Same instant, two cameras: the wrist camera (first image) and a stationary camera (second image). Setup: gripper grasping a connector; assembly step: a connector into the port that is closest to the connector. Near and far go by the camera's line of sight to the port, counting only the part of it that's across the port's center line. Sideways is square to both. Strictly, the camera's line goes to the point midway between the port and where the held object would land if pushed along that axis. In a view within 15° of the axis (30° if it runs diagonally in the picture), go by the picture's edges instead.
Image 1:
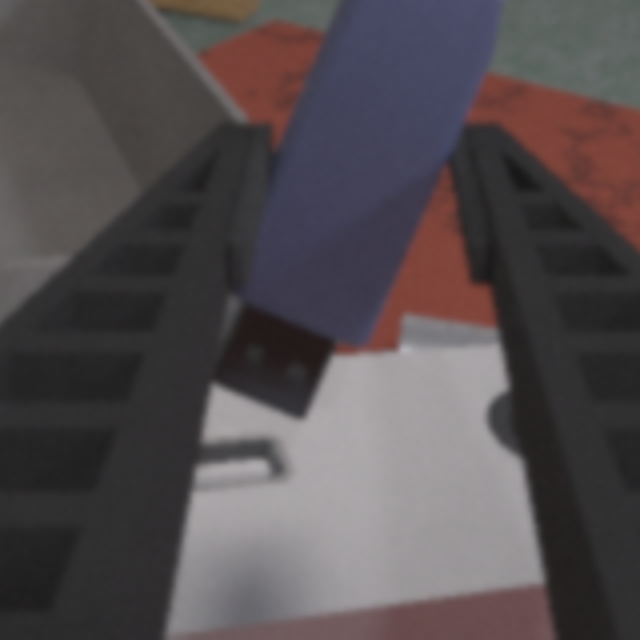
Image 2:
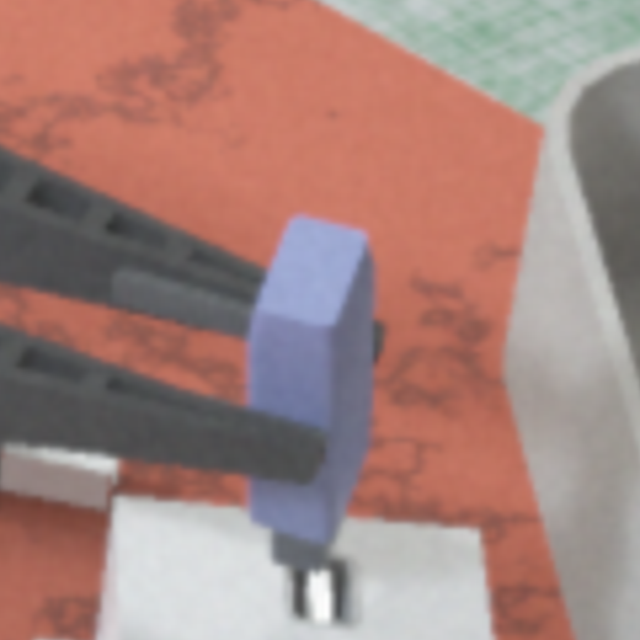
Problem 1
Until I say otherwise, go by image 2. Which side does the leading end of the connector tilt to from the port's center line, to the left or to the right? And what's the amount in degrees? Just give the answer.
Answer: 4° right
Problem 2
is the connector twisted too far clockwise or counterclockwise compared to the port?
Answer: clockwise
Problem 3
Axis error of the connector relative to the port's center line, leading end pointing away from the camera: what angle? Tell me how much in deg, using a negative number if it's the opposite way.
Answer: +16
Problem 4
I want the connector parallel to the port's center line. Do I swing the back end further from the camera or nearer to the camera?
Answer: further
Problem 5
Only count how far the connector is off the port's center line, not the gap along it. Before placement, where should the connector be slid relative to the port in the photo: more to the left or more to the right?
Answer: It should be slid more to the right.
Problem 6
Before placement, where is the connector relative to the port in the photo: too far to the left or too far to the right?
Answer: It's too far to the left.
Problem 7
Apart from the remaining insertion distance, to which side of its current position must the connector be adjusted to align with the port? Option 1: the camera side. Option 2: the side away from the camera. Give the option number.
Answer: 2
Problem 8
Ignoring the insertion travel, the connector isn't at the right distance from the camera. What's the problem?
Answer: It's too close to the camera.
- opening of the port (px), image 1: [229, 461]
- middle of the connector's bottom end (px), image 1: [259, 387]
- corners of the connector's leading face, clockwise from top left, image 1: [216, 351], [308, 389], [305, 425], [208, 384]
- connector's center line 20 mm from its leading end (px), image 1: [327, 229]
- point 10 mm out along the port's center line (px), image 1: [238, 376]
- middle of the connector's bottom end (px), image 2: [309, 533]
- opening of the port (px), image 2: [322, 588]
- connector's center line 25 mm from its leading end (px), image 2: [310, 413]
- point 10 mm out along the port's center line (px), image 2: [331, 527]
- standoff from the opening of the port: 10.2 mm
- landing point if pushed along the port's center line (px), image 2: [299, 596]
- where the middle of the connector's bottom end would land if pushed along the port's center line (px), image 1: [250, 475]
